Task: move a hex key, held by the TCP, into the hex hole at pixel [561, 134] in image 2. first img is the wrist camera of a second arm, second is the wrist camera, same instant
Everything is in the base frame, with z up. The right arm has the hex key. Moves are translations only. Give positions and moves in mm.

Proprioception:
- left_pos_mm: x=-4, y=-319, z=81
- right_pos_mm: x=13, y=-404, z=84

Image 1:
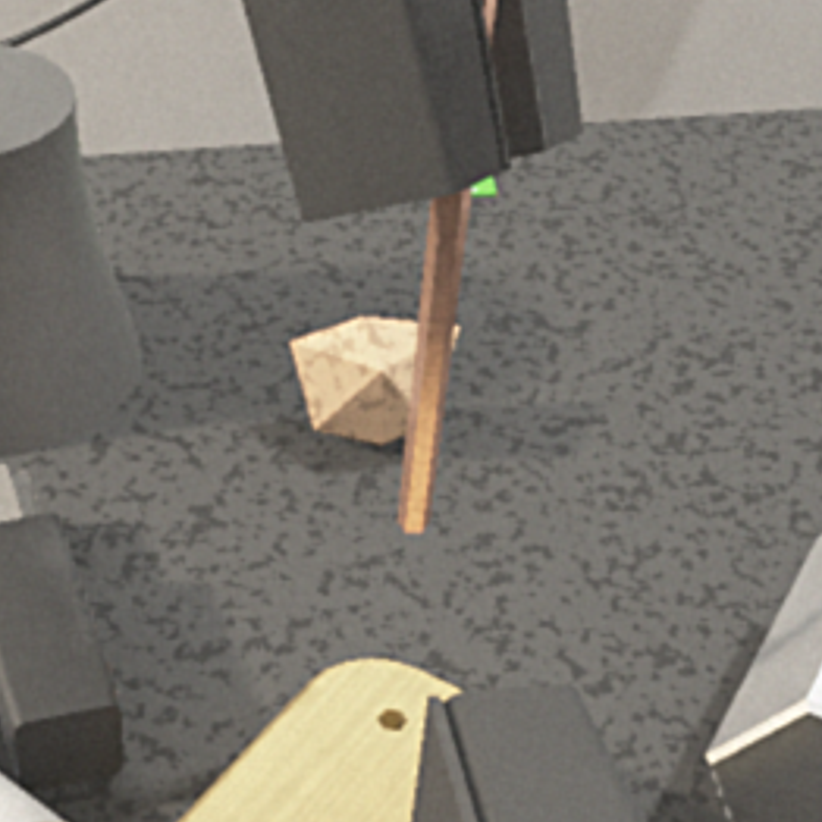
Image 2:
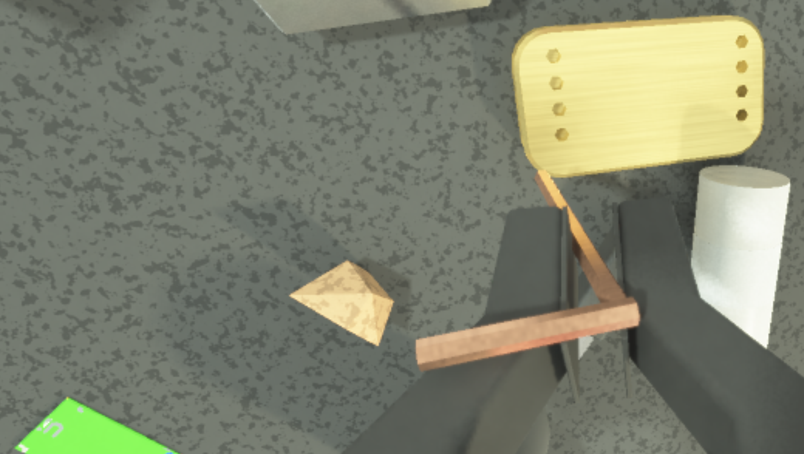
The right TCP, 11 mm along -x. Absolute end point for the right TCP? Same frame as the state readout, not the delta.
x=2, y=-404, z=84
